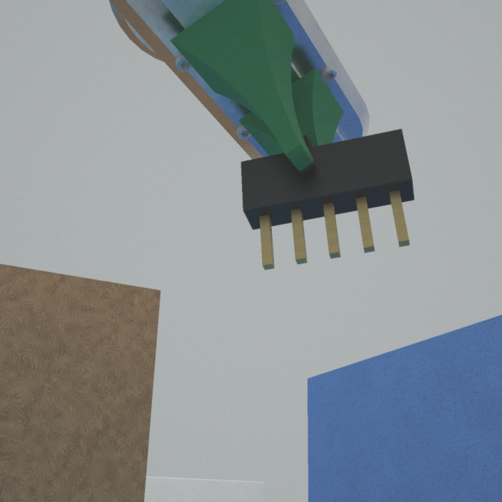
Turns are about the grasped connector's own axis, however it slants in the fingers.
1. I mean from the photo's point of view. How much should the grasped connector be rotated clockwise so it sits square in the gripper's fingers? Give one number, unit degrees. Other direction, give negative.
-14
